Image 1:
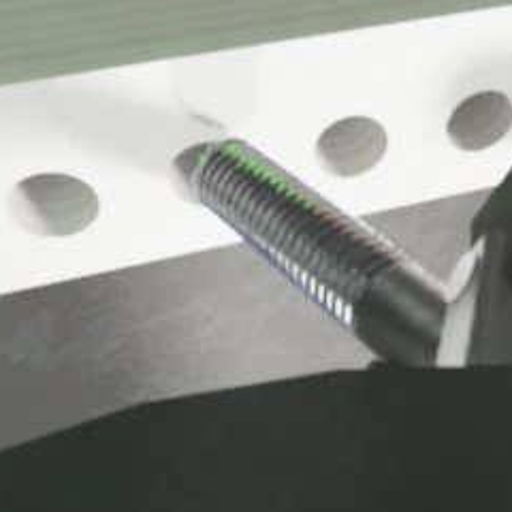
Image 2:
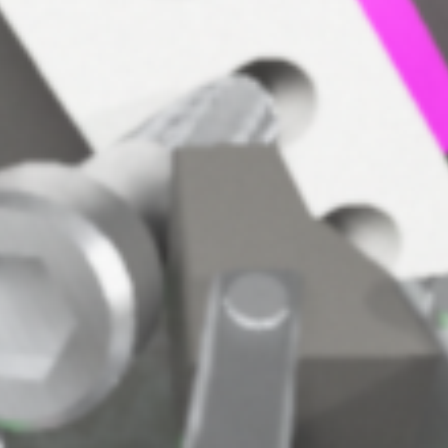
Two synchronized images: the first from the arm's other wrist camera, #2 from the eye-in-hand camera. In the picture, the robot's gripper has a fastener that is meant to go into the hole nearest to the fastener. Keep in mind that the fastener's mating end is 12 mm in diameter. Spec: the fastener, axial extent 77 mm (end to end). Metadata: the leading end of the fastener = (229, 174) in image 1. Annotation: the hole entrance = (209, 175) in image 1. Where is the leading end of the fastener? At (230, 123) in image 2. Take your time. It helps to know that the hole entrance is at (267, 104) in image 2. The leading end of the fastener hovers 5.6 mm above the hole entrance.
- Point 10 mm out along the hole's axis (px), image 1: (224, 219)
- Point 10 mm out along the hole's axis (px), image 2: (278, 135)
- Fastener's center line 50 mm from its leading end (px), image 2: (110, 226)
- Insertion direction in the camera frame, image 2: [0.00, -0.43, 0.90]
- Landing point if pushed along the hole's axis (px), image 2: (225, 105)
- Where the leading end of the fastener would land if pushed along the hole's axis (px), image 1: (221, 149)
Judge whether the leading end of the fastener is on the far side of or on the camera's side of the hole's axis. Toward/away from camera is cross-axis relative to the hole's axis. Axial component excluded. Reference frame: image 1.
Camera's side
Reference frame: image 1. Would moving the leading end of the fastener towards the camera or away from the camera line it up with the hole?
Away
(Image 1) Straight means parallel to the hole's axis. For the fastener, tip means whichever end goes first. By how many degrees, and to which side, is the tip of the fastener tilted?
19° to the left
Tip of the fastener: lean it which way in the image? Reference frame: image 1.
Right
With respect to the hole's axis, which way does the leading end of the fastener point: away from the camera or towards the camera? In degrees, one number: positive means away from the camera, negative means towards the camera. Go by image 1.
10
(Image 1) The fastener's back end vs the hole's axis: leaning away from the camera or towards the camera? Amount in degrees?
Towards, 10°
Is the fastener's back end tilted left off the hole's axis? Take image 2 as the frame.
Yes
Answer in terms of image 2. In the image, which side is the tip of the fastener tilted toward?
Right
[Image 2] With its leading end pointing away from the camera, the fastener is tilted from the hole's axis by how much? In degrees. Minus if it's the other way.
16
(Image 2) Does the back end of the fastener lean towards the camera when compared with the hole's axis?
Yes
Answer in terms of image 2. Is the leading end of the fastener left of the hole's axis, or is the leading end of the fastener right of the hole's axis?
Left
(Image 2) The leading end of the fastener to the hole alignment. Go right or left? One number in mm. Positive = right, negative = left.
4.8
